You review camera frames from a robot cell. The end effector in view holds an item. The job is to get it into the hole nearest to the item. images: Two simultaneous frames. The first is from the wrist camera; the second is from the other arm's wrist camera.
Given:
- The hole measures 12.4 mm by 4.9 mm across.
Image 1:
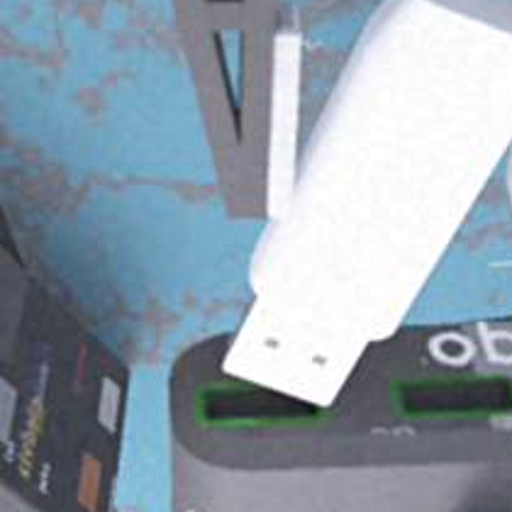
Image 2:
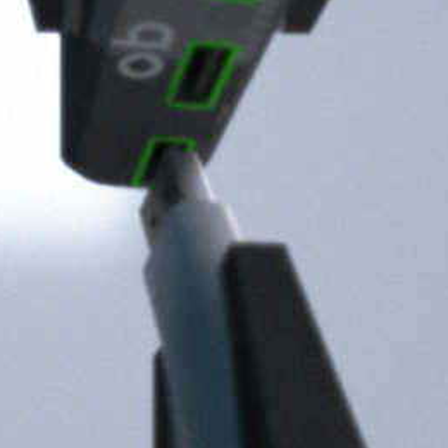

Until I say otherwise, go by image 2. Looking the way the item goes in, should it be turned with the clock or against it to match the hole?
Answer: Against it

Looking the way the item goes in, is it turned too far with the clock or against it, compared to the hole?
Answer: With it

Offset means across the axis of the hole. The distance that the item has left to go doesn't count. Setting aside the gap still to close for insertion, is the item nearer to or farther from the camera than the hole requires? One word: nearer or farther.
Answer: nearer

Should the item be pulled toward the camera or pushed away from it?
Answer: pushed

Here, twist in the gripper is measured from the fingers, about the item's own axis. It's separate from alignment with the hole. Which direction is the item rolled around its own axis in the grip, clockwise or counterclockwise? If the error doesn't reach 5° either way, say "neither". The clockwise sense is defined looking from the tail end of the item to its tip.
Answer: clockwise

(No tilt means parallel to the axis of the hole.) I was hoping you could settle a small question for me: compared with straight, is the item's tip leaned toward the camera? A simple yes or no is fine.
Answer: No

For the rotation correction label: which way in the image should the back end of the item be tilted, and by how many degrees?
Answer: Left, 9°

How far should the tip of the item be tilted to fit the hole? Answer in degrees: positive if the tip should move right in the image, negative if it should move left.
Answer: +9°

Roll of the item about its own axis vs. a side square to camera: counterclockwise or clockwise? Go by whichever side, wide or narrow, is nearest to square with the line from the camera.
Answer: clockwise

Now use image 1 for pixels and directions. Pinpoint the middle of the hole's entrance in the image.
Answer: (260, 403)

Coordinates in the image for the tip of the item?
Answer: (277, 373)

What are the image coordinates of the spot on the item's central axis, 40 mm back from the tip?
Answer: (442, 73)

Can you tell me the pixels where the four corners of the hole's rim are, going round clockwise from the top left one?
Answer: (202, 389), (315, 386), (320, 417), (204, 421)

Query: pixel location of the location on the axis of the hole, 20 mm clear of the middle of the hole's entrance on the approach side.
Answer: (265, 255)

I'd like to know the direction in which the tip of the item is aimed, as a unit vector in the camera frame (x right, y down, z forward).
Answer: [-0.33, 0.70, 0.63]

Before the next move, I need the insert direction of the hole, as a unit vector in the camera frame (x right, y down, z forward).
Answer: [0.01, 0.79, 0.62]

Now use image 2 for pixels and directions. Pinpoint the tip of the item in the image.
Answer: (166, 182)

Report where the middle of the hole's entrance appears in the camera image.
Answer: (162, 164)

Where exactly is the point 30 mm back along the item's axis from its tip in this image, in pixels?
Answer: (221, 351)

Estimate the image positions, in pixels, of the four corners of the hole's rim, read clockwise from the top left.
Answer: (155, 139), (190, 142), (169, 187), (137, 184)

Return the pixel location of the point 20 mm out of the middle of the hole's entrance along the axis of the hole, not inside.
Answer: (172, 293)

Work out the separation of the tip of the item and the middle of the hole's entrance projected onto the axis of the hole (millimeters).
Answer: 4.0 mm

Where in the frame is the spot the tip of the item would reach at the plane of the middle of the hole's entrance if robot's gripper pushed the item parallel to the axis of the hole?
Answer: (164, 158)

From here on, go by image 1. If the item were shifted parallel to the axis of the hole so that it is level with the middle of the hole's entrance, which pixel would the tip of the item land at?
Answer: (276, 401)
